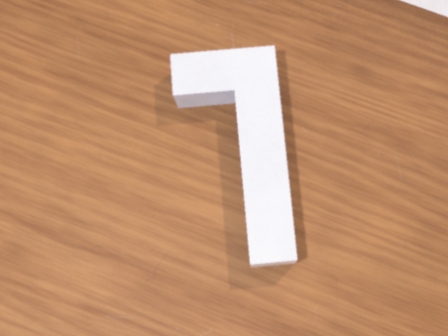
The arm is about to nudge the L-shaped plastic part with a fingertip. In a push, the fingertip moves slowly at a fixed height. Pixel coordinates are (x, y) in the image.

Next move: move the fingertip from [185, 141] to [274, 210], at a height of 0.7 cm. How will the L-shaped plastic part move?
It slides, and turns counterclockwise by about 15° (seen from above).
